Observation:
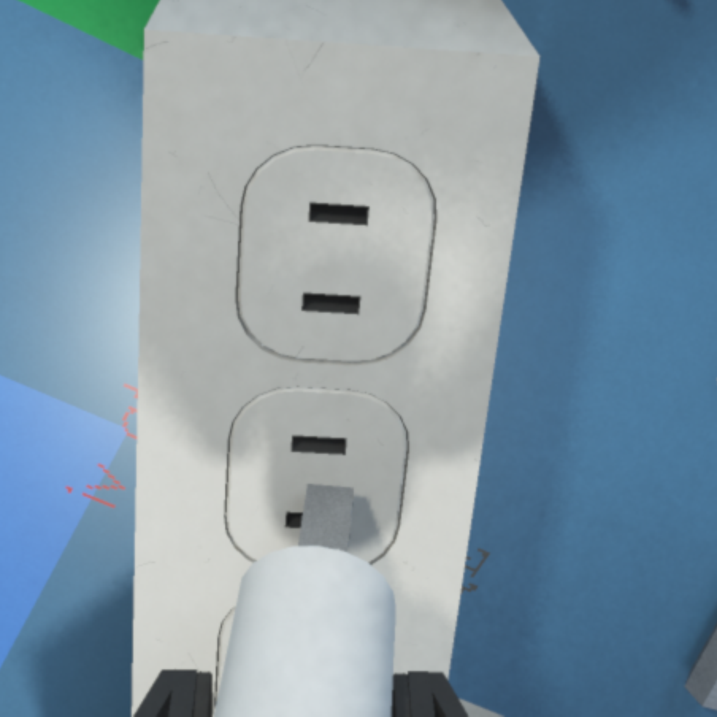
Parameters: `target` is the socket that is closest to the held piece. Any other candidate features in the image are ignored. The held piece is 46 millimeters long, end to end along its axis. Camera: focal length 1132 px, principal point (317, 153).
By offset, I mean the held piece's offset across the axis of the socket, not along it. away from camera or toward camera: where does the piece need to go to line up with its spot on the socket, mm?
toward camera, 4.6 mm

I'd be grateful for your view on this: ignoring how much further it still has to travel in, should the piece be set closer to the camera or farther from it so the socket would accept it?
closer

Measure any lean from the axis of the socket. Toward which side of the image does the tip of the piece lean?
Right

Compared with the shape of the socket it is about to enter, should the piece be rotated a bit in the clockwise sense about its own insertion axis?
Yes

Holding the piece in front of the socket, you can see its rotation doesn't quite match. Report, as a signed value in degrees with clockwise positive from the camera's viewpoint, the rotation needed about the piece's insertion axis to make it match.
+3 degrees

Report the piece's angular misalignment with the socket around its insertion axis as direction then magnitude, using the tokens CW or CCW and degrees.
CCW 3

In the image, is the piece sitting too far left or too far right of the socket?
Right

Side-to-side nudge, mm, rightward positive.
-1.9 mm

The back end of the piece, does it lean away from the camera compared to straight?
Yes

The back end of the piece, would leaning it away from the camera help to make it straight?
No

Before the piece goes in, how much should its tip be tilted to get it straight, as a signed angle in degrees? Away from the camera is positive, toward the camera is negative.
+7°
